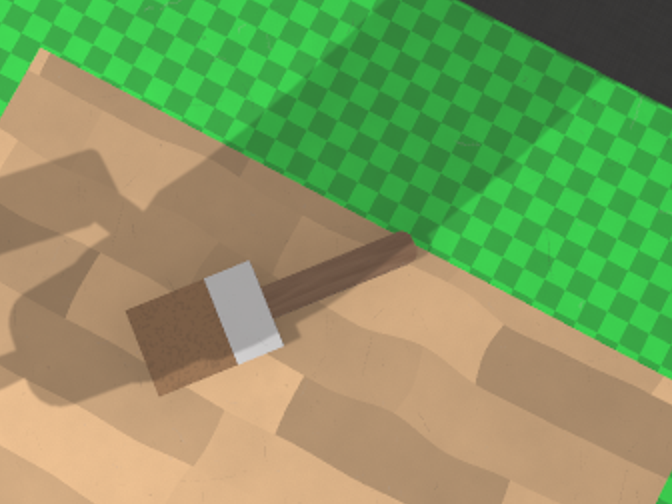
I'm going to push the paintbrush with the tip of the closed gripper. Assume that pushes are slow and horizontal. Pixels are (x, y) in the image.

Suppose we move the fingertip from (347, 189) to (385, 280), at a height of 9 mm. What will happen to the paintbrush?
It slides, and turns clockwise by about 15° (seen from above).
